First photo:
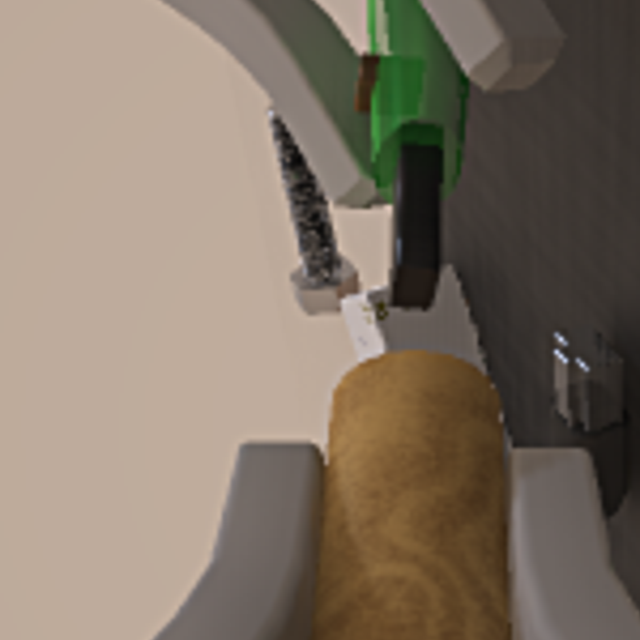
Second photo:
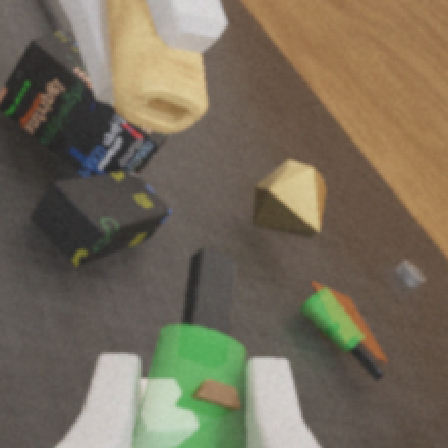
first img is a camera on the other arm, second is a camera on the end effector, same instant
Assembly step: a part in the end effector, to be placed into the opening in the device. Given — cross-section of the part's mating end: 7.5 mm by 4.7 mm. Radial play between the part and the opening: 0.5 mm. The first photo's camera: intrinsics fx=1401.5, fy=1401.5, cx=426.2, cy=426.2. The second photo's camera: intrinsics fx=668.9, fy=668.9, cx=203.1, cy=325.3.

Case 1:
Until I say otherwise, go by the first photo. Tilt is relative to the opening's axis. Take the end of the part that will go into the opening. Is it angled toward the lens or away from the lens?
Away from the lens

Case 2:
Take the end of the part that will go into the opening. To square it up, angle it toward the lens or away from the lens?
Toward the lens

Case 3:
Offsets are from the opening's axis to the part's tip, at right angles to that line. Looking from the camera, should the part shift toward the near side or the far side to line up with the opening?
Near side
